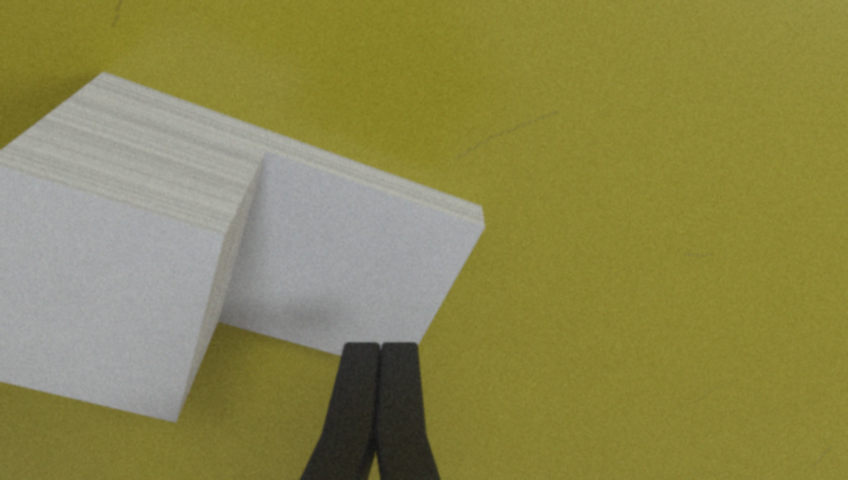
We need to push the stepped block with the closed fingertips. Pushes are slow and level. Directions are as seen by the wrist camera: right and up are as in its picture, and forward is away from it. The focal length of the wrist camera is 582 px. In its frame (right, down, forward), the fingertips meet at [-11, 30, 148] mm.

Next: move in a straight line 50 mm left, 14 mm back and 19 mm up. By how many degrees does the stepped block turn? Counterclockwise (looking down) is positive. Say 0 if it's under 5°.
0

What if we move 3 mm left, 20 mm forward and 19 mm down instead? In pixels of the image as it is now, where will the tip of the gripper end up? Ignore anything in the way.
[375, 408]

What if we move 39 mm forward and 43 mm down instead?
[390, 466]

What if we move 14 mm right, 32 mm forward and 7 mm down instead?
[434, 358]

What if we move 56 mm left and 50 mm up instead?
[159, 158]

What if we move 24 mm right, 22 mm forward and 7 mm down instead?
[469, 363]
